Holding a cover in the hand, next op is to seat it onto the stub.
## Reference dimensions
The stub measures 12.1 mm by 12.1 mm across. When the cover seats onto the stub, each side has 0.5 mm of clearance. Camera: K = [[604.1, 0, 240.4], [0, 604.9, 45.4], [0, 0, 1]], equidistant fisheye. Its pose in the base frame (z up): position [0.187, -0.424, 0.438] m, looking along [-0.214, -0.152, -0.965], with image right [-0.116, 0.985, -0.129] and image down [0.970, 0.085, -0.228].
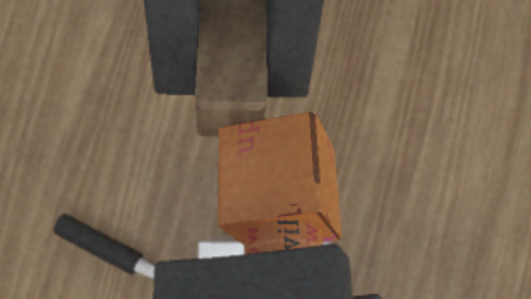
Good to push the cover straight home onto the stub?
No. Roll the cover 21° clockwise, as seen from its tail end. Shift the cover 9 mm left and 5 mm toward the camera. Then slide it straight on.
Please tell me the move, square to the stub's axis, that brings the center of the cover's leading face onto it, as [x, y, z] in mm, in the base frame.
[-0.9, -8.2, 5.3]
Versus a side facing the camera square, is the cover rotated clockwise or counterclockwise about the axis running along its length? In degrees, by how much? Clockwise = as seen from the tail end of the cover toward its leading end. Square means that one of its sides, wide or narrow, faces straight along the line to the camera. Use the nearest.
counterclockwise, 15°
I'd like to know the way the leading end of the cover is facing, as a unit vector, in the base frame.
[-0.92, -0.17, -0.36]
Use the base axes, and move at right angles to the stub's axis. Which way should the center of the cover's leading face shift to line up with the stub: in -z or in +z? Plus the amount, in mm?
+z, 5 mm
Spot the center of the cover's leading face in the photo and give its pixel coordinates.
(278,139)
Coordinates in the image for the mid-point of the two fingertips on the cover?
(289,286)
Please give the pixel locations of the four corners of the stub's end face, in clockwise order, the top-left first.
(200,108), (260,110), (257,137), (202,136)
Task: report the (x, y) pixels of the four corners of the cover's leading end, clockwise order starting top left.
(216,127), (314,109), (335,150), (248,164)
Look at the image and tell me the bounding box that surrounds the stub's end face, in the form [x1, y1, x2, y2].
[200, 108, 260, 137]
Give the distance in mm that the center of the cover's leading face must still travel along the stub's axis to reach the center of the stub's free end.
1 mm
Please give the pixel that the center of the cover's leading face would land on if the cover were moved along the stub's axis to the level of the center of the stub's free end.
(278,136)
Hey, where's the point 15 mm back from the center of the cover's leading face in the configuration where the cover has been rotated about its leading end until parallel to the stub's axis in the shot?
(280,217)
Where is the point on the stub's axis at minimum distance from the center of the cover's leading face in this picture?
(230,126)
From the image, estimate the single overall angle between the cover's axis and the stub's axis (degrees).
2°
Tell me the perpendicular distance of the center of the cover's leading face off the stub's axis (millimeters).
10 mm
